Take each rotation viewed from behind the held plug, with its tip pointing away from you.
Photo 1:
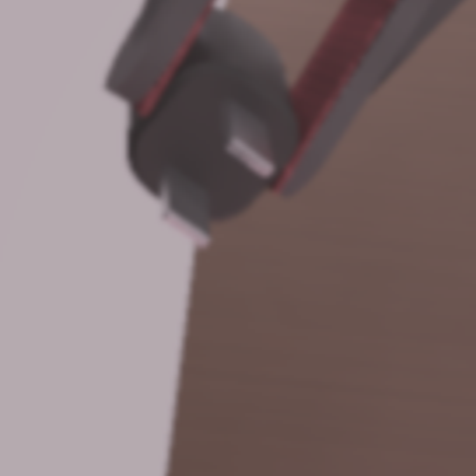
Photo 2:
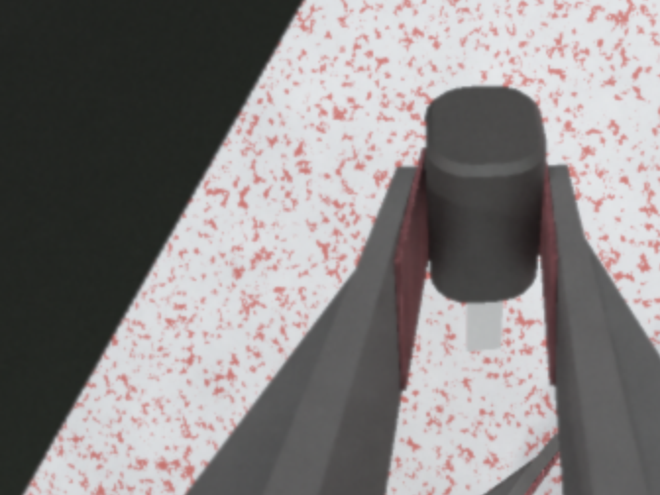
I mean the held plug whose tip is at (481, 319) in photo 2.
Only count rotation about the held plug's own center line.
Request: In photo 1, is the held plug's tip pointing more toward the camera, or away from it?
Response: toward
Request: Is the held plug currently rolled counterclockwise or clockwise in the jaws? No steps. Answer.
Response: counterclockwise
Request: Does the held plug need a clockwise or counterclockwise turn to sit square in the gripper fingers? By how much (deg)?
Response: clockwise, 5°
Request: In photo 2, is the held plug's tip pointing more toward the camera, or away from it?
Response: away
